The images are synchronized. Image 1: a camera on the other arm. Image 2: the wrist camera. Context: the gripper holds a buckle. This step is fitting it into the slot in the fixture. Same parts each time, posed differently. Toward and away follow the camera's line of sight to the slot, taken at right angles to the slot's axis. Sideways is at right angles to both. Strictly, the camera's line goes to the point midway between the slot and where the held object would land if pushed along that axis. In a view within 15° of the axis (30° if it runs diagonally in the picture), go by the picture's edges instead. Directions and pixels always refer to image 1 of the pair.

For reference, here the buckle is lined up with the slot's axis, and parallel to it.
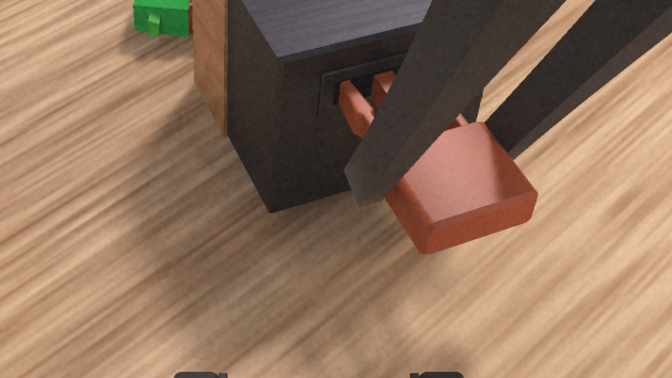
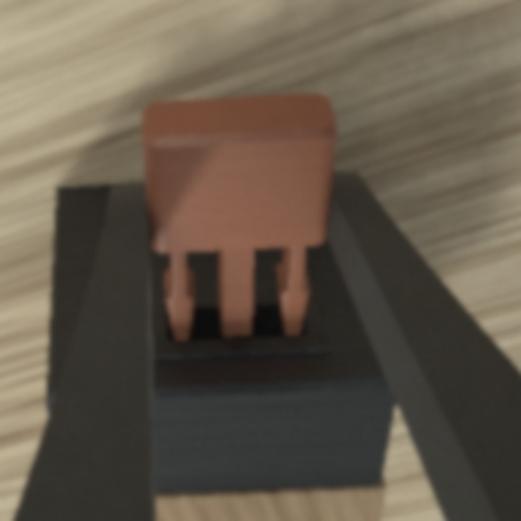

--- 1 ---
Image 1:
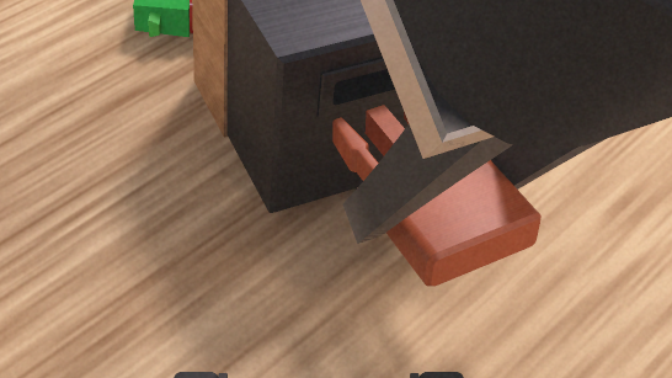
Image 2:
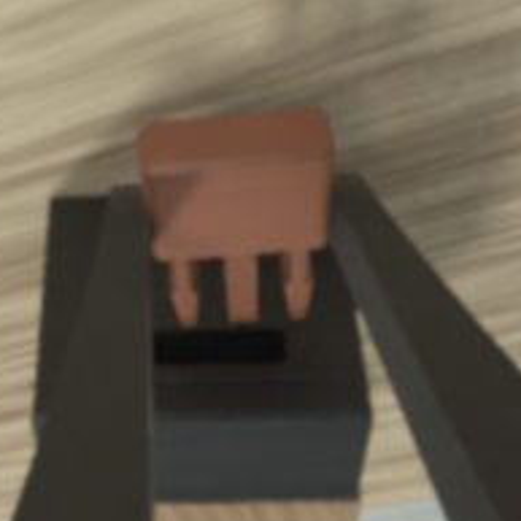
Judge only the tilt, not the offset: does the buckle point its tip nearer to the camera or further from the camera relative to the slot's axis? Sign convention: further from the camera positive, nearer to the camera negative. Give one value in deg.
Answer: 2

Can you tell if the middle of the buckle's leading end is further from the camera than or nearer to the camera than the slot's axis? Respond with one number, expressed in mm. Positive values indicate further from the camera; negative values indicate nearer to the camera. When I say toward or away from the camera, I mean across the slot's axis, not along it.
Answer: 2

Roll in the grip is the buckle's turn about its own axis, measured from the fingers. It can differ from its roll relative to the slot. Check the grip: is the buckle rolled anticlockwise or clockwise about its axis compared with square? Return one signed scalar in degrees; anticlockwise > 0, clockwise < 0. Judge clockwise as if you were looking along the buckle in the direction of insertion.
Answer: 0

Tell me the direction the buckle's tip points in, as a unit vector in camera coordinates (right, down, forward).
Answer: [-0.46, -0.60, 0.66]

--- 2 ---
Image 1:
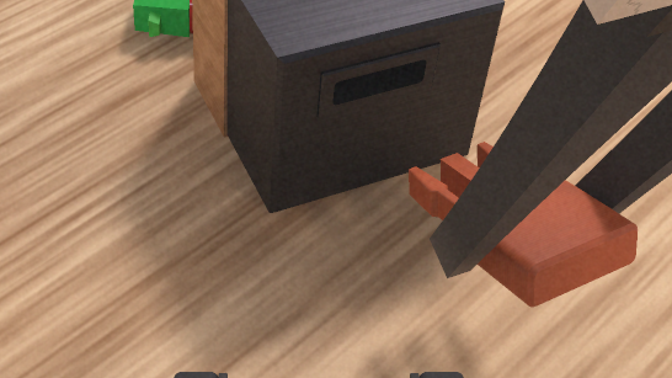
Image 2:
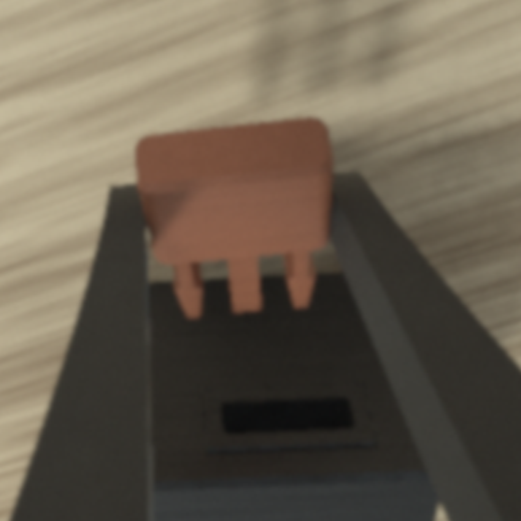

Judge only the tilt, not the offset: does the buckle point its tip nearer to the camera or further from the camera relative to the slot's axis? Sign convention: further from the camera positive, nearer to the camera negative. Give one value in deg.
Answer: 14

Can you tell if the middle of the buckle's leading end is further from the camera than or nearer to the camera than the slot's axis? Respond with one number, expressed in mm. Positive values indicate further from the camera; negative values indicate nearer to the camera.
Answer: 11

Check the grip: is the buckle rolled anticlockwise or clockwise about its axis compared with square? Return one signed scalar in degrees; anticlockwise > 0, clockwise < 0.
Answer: 1

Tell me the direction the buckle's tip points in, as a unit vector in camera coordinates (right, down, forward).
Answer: [-0.48, -0.39, 0.79]

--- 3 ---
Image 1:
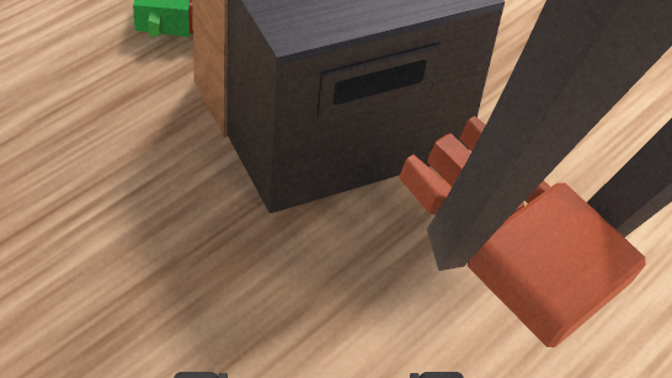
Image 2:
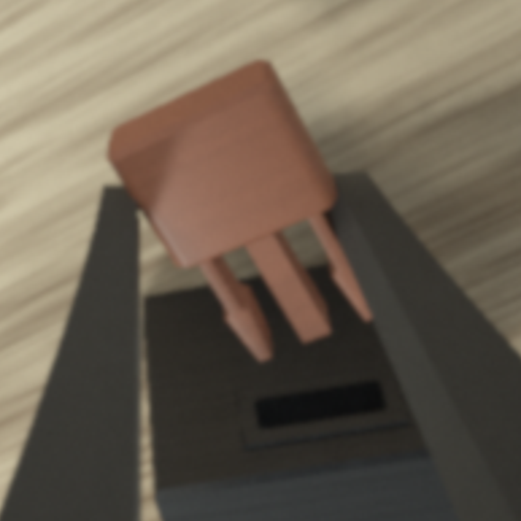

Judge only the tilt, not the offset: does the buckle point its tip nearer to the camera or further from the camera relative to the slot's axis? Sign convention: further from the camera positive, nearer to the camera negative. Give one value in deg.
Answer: -17

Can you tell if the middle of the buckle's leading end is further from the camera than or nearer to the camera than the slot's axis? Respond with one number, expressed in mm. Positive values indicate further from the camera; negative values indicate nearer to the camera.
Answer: -6

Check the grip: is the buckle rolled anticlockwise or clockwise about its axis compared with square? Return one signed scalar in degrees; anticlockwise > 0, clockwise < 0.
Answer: -3

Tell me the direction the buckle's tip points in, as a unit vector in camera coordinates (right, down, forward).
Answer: [-0.64, -0.66, 0.38]

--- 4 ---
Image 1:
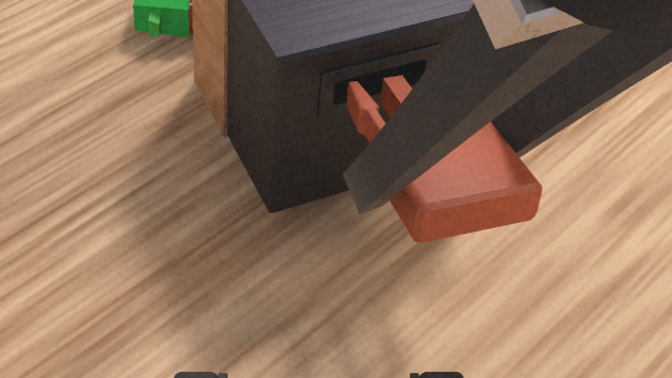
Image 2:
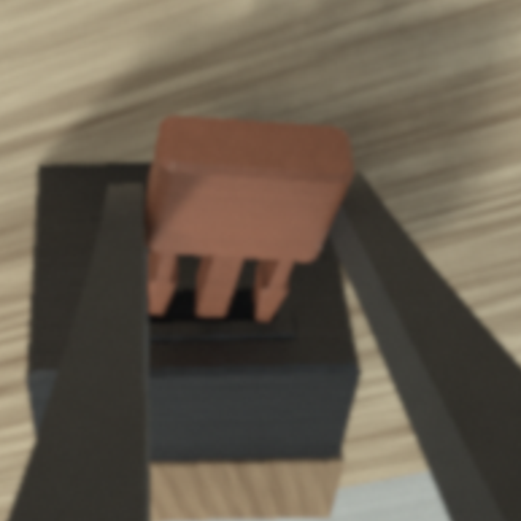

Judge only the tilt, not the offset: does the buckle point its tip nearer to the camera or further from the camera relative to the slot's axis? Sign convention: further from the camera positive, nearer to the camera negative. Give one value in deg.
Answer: 10

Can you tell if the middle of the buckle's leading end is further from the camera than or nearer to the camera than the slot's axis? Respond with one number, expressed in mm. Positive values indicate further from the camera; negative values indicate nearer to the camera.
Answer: -2

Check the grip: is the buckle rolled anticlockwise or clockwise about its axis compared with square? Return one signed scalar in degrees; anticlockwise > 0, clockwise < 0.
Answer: -3

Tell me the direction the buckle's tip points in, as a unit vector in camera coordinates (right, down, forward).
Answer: [-0.33, -0.57, 0.75]

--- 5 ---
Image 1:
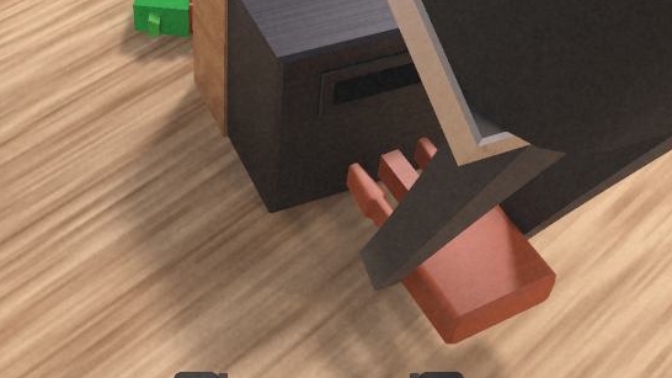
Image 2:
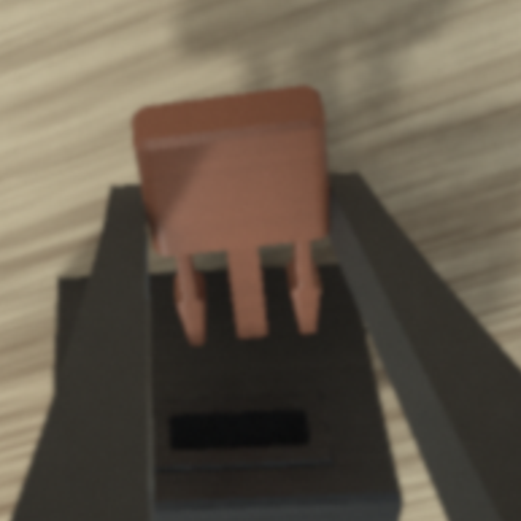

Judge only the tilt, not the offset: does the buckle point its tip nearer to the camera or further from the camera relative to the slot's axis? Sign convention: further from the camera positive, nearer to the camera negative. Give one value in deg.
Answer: -4

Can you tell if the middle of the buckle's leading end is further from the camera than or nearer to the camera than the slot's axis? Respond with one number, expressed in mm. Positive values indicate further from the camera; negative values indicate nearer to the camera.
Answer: 9

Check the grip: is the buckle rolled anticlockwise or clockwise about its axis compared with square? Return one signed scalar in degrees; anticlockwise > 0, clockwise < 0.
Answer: 0

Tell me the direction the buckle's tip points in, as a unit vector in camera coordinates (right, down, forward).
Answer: [-0.49, -0.66, 0.56]
